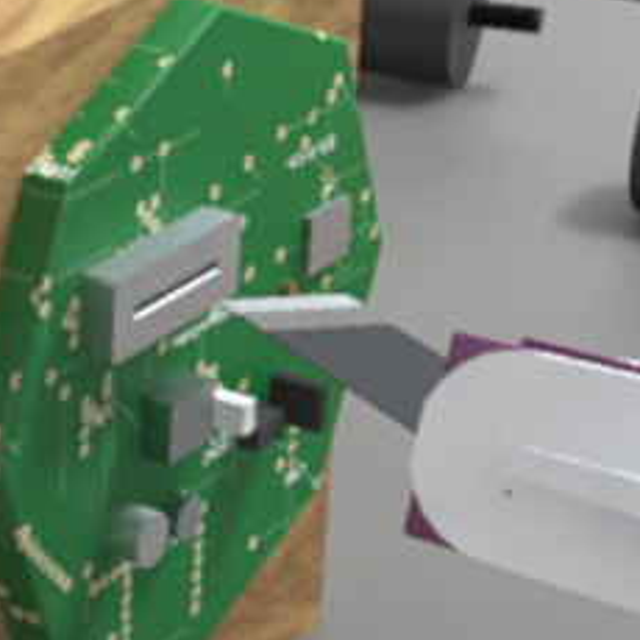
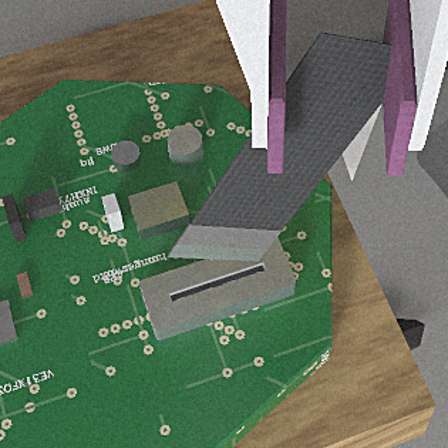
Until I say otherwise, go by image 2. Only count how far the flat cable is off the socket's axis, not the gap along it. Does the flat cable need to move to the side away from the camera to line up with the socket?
Yes

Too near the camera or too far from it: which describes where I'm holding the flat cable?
Too near the camera.

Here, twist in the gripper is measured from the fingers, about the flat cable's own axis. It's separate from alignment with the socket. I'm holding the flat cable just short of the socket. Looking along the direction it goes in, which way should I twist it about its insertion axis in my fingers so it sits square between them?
Clockwise

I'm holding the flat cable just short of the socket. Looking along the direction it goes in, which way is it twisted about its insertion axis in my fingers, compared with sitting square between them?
Counterclockwise

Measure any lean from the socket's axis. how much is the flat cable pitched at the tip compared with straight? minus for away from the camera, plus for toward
+8°

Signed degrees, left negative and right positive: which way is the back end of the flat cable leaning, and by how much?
+26°

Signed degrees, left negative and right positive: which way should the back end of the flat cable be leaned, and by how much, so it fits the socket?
-26°

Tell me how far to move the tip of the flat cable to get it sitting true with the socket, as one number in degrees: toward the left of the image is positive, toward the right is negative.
-26°

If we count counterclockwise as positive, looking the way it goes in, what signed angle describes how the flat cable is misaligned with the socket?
-8°
